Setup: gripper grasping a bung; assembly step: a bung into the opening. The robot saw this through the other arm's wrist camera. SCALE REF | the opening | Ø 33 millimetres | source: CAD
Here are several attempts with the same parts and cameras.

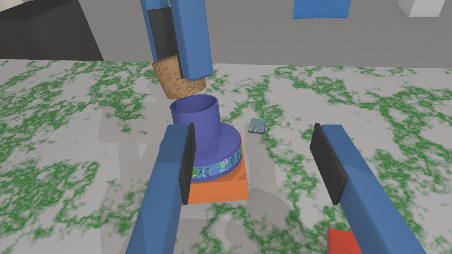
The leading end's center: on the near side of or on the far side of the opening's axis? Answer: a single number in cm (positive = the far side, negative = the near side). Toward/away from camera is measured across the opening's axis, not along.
0.11
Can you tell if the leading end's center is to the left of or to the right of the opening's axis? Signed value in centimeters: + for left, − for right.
0.37
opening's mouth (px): (194, 103)
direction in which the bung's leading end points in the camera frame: [0.25, 0.90, 0.37]

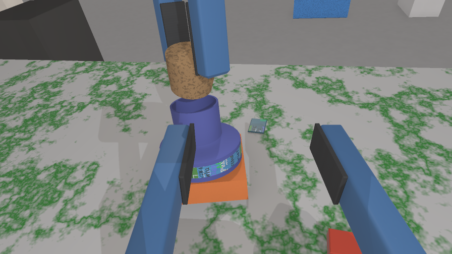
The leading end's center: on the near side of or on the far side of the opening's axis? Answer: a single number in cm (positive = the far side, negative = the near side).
0.00
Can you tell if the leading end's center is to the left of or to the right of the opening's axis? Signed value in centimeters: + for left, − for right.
0.00
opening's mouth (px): (194, 103)
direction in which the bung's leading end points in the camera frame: [-0.10, 0.70, 0.70]

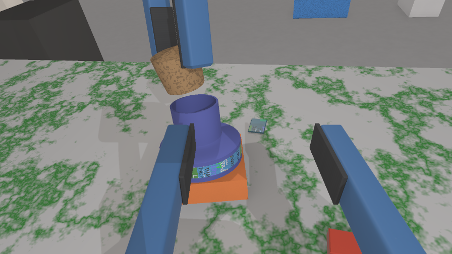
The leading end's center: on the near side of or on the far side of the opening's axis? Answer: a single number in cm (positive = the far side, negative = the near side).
0.88
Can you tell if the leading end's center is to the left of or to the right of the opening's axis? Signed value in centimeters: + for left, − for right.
0.40
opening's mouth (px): (194, 103)
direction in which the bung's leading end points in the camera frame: [0.23, 0.81, 0.54]

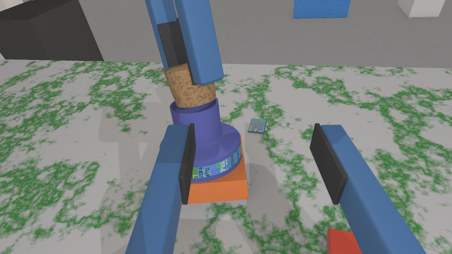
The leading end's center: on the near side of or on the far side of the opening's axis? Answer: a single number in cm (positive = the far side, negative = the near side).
-0.18
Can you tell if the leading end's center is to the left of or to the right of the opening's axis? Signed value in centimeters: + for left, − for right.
-0.20
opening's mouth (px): (194, 103)
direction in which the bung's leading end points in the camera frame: [0.19, 0.91, 0.37]
